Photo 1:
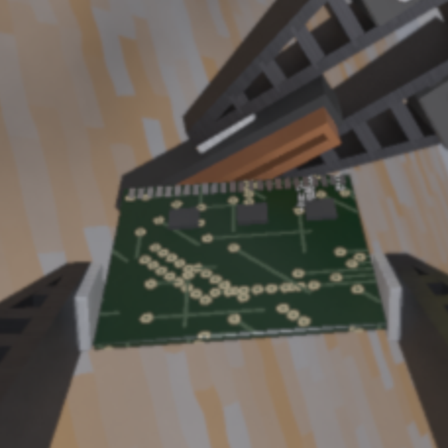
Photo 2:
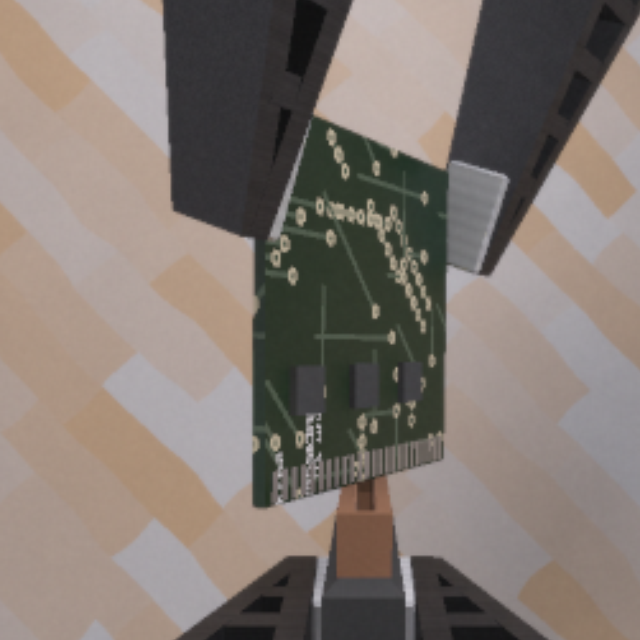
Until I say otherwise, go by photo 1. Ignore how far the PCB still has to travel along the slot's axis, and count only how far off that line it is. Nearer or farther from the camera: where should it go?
farther
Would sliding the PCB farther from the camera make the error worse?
No
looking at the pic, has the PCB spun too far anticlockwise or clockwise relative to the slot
clockwise
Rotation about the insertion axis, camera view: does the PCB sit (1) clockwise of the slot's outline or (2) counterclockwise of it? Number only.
1
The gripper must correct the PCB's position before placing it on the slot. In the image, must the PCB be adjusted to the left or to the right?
To the left
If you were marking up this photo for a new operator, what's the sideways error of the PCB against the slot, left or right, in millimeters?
Right, 2.5 mm
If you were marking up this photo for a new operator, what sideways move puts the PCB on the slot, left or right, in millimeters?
Left, 2.5 mm
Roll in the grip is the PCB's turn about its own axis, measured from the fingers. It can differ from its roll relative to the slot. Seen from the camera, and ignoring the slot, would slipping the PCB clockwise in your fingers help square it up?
Yes
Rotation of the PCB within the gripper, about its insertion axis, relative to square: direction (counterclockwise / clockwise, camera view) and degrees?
counterclockwise, 3°
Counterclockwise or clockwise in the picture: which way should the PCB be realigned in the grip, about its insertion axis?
clockwise
